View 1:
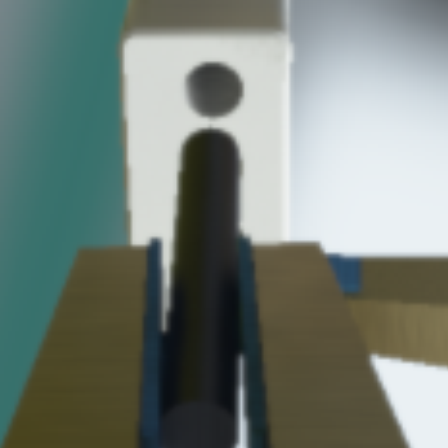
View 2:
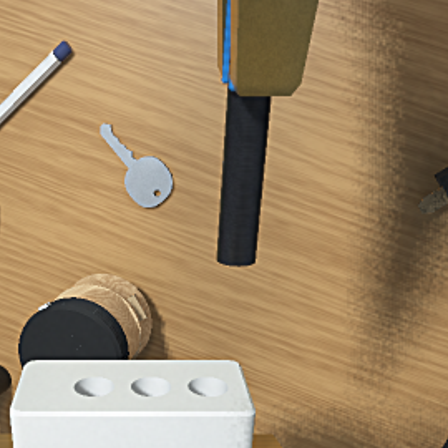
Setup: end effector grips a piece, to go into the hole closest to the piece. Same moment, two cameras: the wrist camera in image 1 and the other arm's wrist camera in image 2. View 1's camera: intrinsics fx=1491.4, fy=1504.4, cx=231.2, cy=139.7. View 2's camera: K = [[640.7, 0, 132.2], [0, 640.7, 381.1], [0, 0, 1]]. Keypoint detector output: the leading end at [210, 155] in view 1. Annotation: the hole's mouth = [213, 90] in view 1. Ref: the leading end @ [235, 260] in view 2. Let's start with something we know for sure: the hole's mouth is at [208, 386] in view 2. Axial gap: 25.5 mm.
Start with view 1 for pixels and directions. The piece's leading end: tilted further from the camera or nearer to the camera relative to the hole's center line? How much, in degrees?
0 degrees
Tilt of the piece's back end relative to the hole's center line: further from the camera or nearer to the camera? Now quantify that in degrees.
0 degrees
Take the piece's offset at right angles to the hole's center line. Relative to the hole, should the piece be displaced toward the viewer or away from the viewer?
Away from the viewer
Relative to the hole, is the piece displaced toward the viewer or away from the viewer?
Toward the viewer
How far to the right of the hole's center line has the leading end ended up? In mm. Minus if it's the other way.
0.3
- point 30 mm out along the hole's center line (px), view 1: [203, 200]
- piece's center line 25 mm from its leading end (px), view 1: [205, 270]
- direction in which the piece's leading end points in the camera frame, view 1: [0.01, -0.43, 0.90]
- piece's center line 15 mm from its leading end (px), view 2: [243, 171]
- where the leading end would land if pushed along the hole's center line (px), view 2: [225, 388]
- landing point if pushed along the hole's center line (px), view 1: [217, 66]
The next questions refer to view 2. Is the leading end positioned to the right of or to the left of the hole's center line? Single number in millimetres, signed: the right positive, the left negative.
3.4
